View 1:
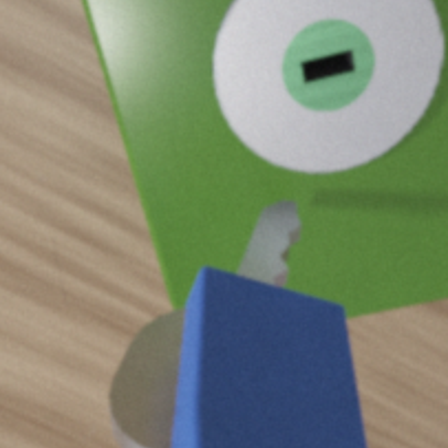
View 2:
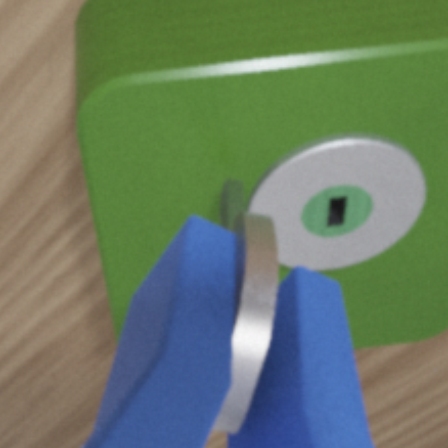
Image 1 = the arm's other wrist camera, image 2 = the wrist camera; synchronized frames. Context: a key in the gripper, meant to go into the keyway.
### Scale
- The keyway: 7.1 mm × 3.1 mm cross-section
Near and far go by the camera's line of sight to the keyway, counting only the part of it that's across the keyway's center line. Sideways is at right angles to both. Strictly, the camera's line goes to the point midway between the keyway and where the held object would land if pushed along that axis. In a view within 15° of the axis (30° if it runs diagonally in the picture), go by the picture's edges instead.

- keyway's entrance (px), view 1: (328, 66)
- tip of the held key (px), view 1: (289, 208)
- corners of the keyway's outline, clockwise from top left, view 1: (300, 62), (352, 48), (355, 71), (304, 83)
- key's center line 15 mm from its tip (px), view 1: (267, 269)
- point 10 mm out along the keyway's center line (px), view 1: (339, 86)
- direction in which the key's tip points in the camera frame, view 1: [0.31, -0.63, 0.71]
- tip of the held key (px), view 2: (229, 190)
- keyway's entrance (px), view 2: (336, 211)
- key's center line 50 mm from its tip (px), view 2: (238, 378)
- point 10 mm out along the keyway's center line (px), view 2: (351, 253)
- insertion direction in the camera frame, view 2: [-0.08, -0.73, 0.68]
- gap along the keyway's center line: 1.1 mm
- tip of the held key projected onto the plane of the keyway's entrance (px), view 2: (229, 185)
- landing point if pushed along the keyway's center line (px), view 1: (288, 205)
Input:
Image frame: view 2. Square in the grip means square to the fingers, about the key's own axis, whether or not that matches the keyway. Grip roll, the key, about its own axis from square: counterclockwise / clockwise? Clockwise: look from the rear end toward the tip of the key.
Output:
counterclockwise
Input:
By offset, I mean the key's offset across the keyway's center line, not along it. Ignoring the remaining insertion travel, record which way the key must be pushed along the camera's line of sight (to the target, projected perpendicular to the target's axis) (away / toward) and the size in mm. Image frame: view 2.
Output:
Away, 13.1 mm
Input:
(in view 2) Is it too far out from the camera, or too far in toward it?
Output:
Too far in toward the camera, 13.1 mm.
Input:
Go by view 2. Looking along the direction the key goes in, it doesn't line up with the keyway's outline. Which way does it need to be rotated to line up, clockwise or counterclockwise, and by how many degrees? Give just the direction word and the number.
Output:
counterclockwise 15
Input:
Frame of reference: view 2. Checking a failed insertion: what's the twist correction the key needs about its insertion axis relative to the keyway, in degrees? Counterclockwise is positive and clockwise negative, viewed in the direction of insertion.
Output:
15°
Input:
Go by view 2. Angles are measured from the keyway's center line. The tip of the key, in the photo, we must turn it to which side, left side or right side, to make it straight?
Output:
left
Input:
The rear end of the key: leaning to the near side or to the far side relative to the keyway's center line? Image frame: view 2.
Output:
near side
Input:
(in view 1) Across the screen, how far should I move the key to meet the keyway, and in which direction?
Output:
11.9 mm to the right
